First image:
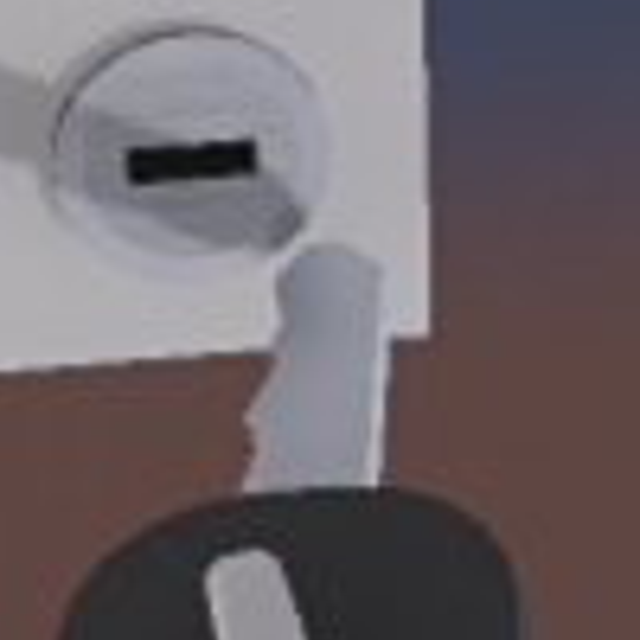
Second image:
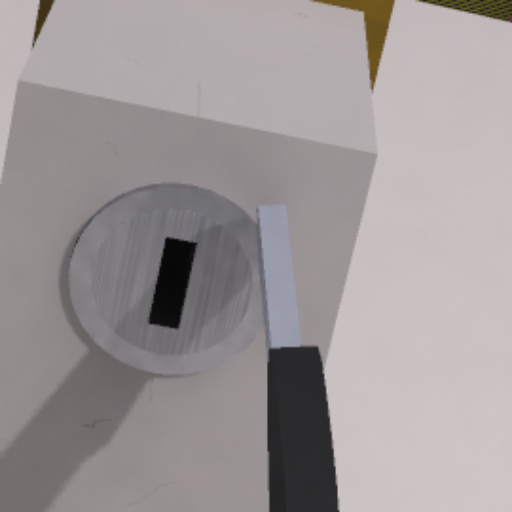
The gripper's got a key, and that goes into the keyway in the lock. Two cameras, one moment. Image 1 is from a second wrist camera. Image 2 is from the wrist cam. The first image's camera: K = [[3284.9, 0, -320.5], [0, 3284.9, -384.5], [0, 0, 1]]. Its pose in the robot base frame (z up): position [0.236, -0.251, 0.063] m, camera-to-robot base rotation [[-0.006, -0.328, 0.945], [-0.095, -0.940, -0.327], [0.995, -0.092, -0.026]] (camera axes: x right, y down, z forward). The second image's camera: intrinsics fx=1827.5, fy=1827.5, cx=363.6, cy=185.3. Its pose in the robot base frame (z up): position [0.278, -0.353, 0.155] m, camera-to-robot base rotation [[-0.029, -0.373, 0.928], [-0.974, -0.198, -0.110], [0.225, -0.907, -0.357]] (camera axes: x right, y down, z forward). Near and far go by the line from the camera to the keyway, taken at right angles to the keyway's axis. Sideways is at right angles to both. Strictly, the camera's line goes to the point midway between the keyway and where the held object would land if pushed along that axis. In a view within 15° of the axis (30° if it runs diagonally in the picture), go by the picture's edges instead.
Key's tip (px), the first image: (327, 257)
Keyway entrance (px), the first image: (191, 161)
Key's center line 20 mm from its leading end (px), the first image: (306, 470)
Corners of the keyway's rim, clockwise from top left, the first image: (124, 148), (257, 137), (258, 174), (126, 186)
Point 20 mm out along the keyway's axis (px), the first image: (244, 327)
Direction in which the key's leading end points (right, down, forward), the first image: [0.23, -0.46, 0.85]
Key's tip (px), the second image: (269, 220)
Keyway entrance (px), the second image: (172, 283)
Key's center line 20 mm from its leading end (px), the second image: (286, 384)
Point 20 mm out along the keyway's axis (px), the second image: (154, 393)
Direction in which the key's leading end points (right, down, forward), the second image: [-0.10, -0.61, 0.78]
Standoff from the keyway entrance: 1.4 mm
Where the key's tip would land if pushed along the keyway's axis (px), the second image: (270, 213)
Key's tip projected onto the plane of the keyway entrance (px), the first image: (323, 245)

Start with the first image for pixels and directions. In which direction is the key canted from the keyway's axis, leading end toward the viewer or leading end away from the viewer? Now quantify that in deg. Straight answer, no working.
4° toward

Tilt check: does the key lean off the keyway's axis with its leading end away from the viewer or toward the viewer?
Toward

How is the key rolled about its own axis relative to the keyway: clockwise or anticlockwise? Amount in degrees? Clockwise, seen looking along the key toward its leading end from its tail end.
12° anticlockwise

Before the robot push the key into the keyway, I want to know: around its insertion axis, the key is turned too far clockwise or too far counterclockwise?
Too far counterclockwise

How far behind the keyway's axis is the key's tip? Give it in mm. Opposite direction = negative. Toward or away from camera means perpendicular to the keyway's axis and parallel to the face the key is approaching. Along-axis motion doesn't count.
8.8

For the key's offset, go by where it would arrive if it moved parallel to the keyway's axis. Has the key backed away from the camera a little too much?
Yes

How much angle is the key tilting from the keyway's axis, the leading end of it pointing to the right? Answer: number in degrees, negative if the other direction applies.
16

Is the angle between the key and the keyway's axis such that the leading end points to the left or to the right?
Right
